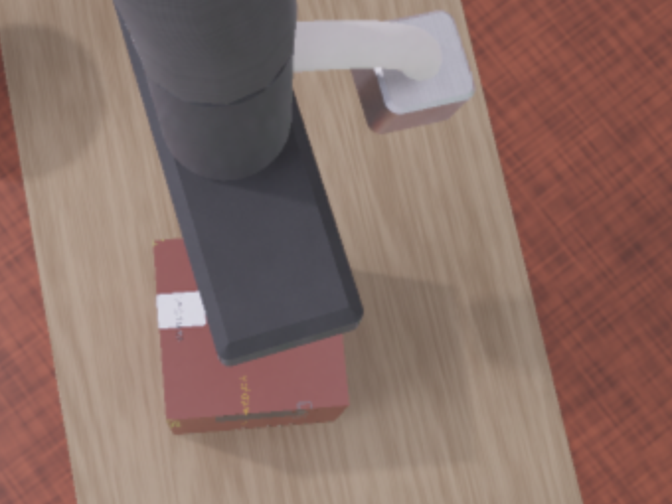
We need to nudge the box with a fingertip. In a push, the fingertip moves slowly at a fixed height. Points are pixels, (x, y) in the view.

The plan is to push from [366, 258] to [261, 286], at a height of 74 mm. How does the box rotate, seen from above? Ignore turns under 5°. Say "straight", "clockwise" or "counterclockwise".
counterclockwise

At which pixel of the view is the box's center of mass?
[248, 335]
